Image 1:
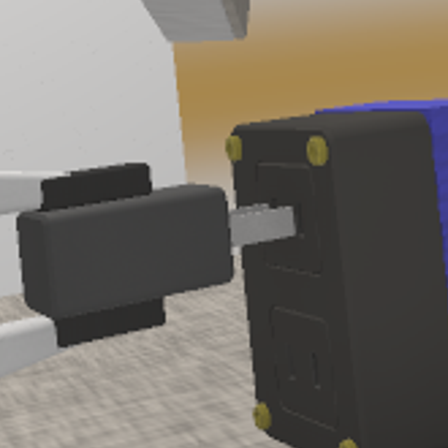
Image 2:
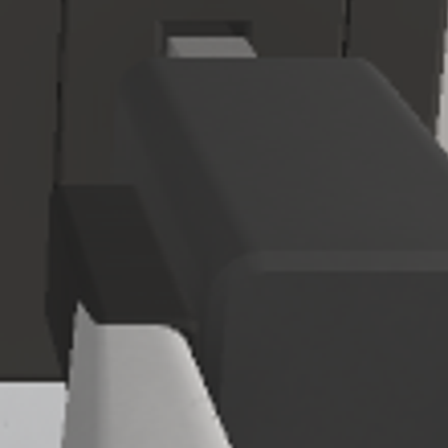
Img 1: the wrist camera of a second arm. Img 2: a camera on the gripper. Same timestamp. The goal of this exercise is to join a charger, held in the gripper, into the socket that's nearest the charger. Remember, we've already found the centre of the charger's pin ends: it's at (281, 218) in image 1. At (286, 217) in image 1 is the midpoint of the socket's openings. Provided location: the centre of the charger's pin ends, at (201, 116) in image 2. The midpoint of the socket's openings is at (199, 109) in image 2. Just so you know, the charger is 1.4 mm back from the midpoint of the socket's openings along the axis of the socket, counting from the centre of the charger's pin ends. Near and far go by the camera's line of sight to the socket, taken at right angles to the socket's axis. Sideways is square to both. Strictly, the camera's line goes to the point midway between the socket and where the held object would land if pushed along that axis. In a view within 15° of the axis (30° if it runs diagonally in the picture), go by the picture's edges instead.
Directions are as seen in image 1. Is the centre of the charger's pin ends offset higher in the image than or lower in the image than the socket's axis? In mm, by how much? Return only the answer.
Lower, 0.1 mm
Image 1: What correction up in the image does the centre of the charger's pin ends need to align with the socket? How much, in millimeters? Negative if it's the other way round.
0.1
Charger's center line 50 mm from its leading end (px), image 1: (53, 260)
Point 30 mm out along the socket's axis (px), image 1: (156, 241)
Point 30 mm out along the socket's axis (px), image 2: (278, 253)
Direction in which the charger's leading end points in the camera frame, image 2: [0.00, -0.29, 0.96]
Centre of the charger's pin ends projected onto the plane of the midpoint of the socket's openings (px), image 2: (198, 110)
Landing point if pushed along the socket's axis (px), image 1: (287, 217)
